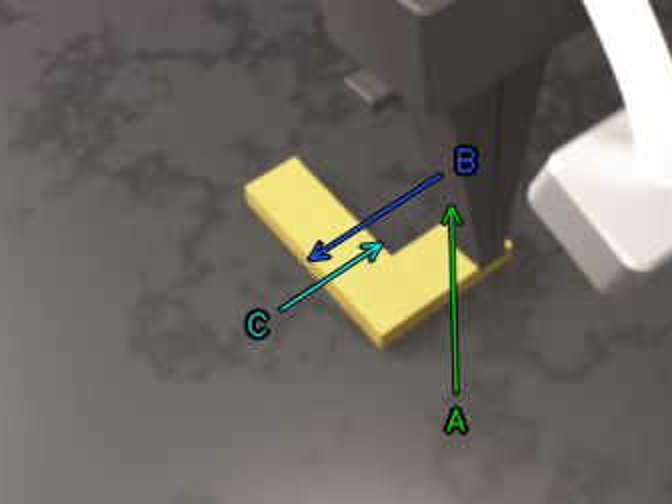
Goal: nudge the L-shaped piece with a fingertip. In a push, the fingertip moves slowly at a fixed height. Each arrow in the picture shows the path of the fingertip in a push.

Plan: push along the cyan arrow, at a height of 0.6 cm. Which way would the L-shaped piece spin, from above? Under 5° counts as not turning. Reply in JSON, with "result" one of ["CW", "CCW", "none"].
{"result": "none"}
